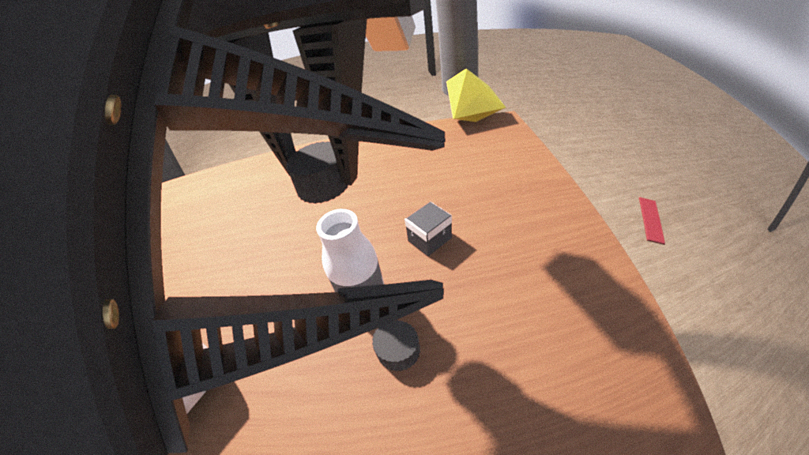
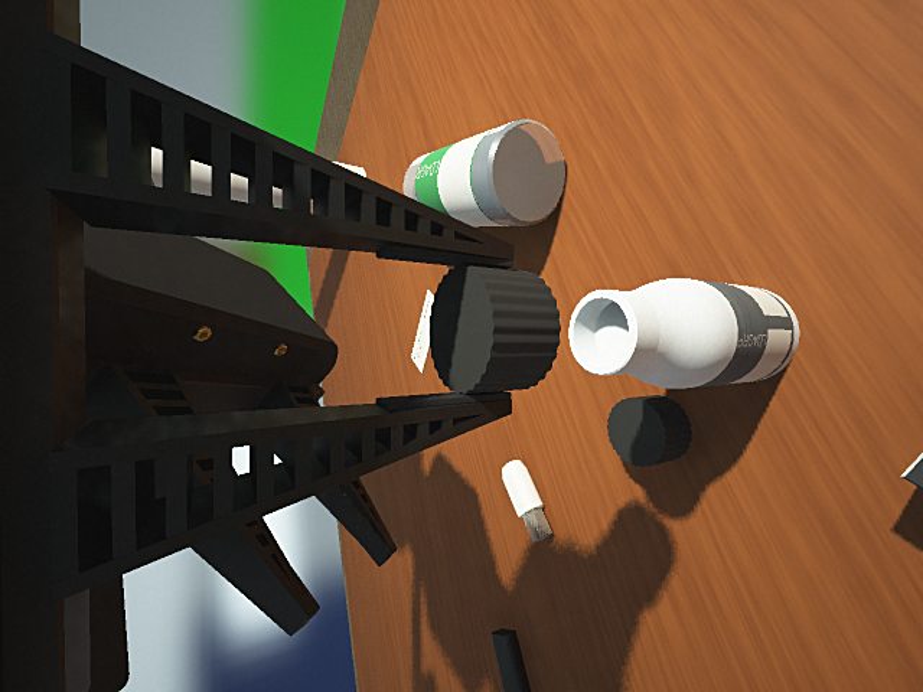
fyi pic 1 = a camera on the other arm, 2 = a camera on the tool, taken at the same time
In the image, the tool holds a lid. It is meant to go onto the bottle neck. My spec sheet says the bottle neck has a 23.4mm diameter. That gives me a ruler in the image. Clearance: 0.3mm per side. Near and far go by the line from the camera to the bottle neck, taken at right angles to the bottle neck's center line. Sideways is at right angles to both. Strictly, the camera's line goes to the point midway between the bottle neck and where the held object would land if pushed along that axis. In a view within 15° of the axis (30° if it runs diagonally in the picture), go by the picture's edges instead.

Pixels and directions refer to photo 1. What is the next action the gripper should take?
It's lined up and straight, so guide it straight on.
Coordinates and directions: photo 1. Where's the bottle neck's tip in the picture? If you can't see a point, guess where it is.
(336, 223)
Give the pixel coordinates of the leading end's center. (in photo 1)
(323, 184)
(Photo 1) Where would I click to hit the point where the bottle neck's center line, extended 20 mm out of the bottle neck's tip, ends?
(327, 196)
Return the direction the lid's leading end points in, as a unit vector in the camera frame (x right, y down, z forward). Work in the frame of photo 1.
[0.11, 0.69, 0.71]
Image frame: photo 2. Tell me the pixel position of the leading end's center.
(519, 330)
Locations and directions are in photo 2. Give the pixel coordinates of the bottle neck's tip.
(598, 332)
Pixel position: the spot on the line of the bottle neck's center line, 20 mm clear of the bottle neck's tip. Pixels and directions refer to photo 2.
(542, 331)
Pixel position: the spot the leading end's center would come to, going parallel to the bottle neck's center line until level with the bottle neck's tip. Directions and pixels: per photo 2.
(599, 331)
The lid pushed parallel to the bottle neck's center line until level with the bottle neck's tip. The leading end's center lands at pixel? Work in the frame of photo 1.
(336, 223)
